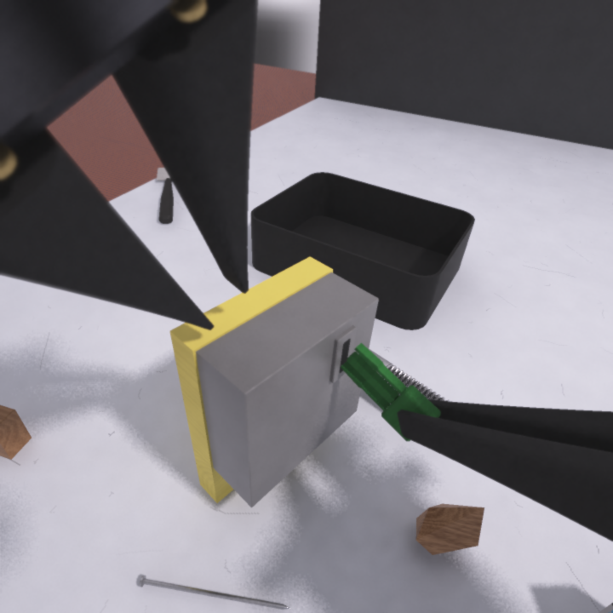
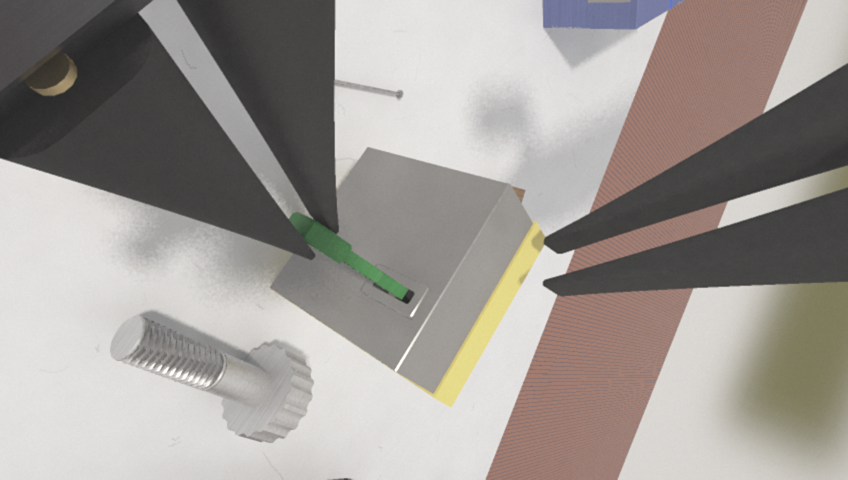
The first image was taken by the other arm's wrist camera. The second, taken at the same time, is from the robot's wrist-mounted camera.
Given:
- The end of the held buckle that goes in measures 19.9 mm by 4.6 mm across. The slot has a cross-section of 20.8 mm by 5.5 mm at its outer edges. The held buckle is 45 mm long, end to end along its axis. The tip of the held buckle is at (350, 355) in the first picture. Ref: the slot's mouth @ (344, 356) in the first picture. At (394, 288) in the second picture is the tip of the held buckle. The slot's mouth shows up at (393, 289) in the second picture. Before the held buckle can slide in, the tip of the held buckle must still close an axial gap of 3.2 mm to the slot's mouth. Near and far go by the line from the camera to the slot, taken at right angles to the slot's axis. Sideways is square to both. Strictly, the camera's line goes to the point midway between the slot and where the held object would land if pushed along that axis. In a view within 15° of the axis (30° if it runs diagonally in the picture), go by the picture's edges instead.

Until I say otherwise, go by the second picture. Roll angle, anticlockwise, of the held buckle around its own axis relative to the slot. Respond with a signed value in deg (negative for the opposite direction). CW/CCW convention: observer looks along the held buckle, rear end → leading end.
-4

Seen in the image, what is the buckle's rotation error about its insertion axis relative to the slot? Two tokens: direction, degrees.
clockwise 4

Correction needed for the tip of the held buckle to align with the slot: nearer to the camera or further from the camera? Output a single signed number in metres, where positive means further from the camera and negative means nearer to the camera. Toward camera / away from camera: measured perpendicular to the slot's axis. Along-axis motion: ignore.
+0.0029

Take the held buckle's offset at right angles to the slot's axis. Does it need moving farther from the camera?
Yes.

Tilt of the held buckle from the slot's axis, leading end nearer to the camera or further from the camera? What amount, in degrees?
nearer, 19 degrees

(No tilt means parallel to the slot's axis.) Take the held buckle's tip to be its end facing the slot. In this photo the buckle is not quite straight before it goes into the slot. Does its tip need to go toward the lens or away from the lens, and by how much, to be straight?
Away from the lens, 19°
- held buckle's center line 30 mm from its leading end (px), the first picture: (398, 402)
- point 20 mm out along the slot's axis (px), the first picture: (378, 379)
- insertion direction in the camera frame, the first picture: [-0.73, -0.46, 0.50]
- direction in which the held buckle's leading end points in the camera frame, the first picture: [-0.69, -0.68, 0.25]
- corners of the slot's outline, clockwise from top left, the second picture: (379, 274), (415, 292), (408, 304), (371, 285)
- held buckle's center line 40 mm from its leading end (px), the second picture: (310, 231)
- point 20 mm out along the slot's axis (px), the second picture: (365, 265)
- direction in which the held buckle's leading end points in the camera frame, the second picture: [0.69, 0.53, 0.49]
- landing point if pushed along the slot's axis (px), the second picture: (398, 291)
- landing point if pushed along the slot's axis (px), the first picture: (345, 351)

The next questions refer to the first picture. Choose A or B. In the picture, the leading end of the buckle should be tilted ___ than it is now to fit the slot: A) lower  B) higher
A
